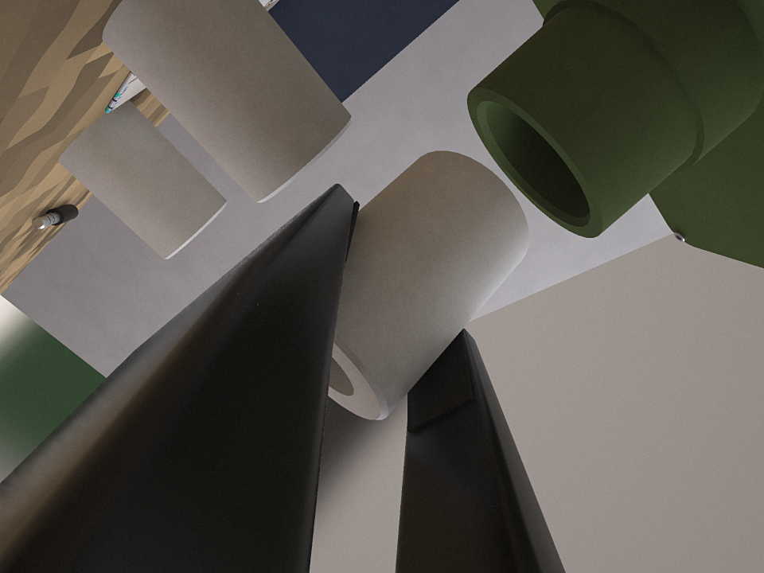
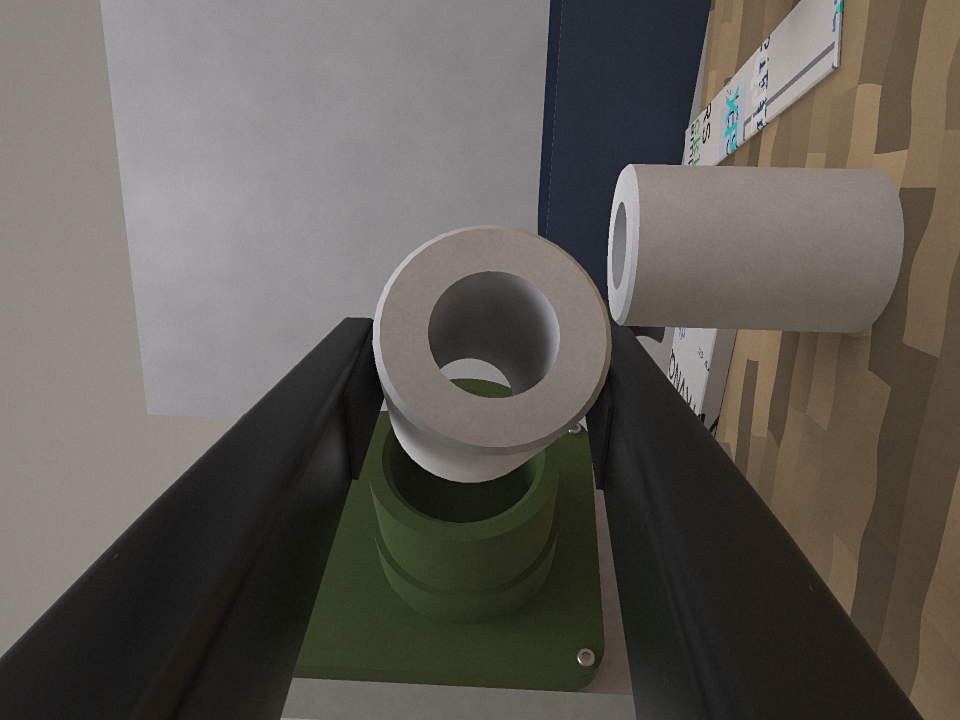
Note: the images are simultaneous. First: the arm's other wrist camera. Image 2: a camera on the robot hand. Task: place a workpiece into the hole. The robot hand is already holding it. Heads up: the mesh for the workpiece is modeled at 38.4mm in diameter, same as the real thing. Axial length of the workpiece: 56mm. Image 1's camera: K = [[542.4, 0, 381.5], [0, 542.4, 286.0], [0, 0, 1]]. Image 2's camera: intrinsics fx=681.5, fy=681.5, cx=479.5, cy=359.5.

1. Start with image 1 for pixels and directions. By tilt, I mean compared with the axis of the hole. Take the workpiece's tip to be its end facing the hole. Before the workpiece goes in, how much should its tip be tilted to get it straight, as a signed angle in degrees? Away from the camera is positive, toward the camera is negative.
-28°
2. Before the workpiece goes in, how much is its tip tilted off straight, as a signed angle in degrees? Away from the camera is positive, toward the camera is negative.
+28°
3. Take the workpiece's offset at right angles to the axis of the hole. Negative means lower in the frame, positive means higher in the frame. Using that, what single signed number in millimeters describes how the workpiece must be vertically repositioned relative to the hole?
-1.9 mm
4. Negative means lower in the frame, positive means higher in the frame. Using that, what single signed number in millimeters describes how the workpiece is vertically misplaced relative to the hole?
+1.9 mm
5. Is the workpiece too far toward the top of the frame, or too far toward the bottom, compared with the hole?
Too far toward the top
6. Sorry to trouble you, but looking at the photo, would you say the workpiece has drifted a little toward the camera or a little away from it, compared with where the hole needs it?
toward
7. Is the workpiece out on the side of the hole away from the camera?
No
